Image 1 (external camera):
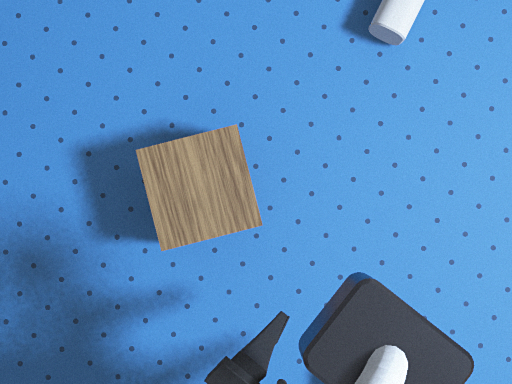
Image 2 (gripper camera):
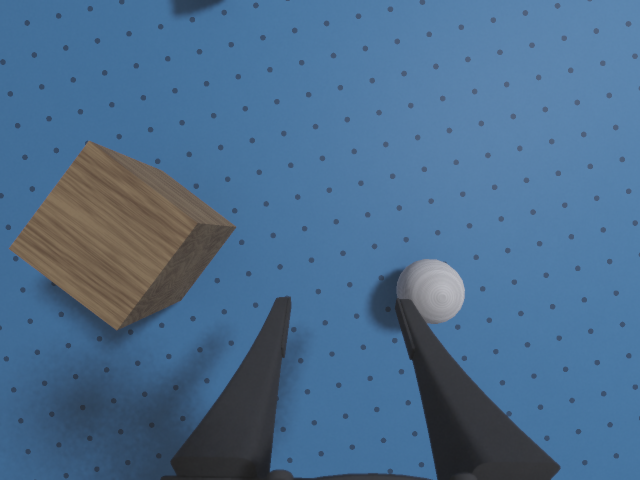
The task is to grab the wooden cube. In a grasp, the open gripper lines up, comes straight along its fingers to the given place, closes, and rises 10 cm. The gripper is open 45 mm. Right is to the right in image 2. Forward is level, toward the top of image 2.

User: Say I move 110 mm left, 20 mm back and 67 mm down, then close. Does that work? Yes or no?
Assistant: No

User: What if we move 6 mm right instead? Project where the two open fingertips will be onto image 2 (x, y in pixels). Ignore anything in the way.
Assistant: (305, 301) and (410, 303)

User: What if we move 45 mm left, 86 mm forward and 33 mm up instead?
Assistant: (139, 55) and (280, 57)

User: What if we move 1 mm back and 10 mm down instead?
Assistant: (293, 299) and (390, 300)

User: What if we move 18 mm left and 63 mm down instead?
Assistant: (272, 279) and (342, 280)
